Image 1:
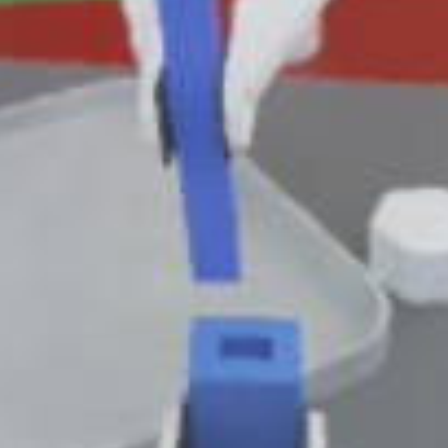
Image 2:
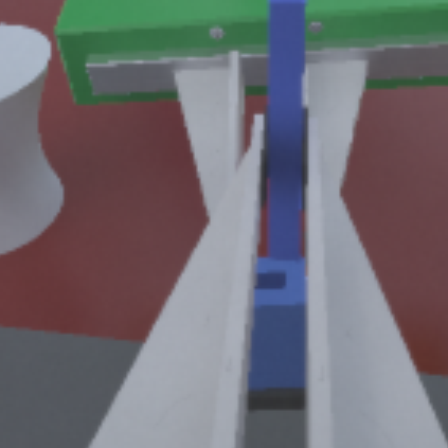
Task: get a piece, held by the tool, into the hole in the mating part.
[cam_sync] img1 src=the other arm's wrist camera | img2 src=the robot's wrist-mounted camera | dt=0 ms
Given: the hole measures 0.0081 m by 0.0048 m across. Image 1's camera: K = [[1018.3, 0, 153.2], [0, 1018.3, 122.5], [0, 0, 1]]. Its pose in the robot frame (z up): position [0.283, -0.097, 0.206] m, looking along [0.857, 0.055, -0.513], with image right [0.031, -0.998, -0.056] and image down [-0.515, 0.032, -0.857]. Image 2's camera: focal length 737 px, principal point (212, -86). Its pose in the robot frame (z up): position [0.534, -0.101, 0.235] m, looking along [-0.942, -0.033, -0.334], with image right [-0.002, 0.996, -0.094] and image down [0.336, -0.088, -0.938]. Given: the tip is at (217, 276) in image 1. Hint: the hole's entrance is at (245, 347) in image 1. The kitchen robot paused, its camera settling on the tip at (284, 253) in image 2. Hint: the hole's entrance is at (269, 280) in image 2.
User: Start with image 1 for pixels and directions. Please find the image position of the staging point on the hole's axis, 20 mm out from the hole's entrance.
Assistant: (246, 244)

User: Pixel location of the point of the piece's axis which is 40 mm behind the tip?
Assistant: (189, 34)

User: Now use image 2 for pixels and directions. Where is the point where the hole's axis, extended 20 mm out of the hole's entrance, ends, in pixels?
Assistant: (261, 212)

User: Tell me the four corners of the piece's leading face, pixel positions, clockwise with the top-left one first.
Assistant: (268, 245), (299, 248), (299, 261), (267, 259)

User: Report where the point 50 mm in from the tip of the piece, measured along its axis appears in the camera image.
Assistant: (286, 63)

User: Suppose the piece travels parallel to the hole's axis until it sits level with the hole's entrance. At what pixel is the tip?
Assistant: (288, 291)

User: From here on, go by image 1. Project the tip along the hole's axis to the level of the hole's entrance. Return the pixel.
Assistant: (217, 331)

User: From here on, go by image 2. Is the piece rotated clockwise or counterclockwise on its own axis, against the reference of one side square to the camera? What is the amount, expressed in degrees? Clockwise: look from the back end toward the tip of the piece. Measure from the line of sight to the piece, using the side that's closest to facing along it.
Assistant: Unclear from this view: probably between 17.0° clockwise and 14.0° counterclockwise. I'd look again from closer, or from another side.

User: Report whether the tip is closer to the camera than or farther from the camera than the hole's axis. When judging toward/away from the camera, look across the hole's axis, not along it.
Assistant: Closer

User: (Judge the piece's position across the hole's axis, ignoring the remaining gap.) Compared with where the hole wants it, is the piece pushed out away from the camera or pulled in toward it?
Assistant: Pulled in

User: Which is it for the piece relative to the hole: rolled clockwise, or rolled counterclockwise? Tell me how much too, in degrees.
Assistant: Hard to tell from this view: somewhere between 23.0° clockwise and 8.0° counterclockwise. A closer look or another angle would help.

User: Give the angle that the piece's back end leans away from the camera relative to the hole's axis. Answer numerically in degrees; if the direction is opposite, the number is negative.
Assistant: -2.3

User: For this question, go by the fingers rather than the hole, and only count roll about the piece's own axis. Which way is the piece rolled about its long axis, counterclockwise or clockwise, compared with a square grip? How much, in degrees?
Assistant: Unclear from this view: probably between 20.0° clockwise and 11.0° counterclockwise. I'd look again from closer, or from another side.

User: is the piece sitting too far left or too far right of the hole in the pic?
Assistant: too far right

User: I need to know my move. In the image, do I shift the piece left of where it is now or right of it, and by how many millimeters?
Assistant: Left of it, 4.1 mm

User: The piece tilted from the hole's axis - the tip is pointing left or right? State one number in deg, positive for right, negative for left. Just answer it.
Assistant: -5.1

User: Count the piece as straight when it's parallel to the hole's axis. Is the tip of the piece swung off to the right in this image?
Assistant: No.

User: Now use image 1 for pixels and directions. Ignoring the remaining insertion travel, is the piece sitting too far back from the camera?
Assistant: Yes.

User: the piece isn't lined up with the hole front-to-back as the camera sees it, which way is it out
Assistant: back, away from the camera

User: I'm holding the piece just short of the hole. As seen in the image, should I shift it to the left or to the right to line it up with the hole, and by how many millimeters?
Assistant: To the right, 4.3 mm
